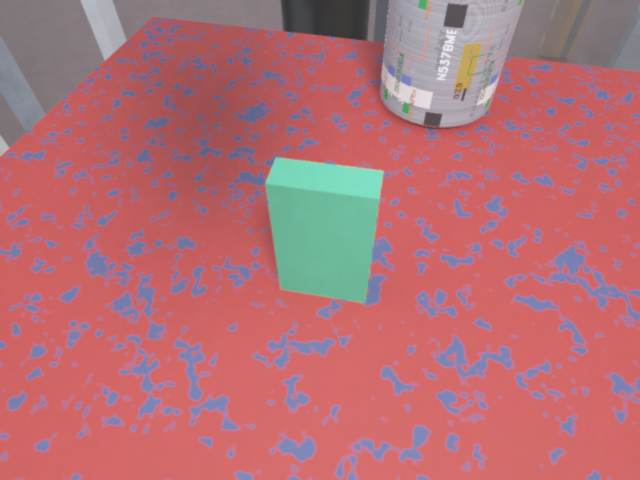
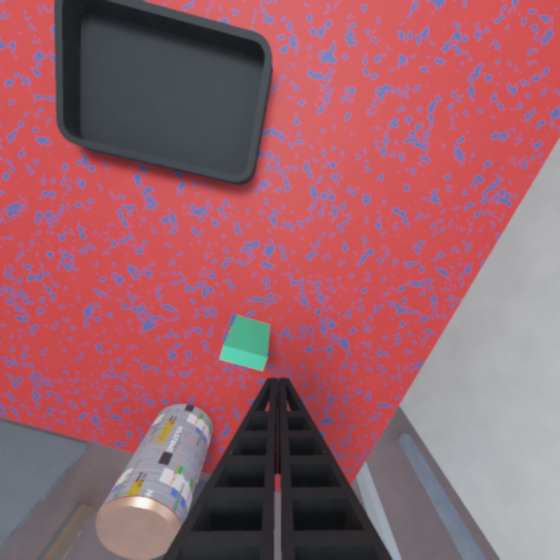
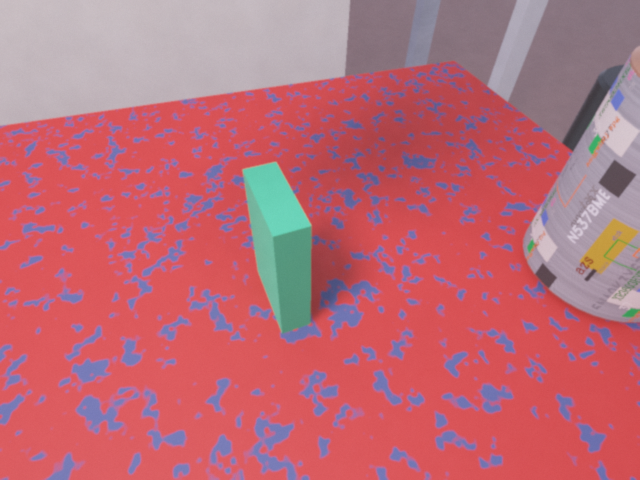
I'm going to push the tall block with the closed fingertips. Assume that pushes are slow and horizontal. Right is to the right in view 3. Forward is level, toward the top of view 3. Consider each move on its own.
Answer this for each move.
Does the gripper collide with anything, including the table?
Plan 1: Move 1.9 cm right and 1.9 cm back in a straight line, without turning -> No
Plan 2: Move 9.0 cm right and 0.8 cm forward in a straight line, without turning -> No
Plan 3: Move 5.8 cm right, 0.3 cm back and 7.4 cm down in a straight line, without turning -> No
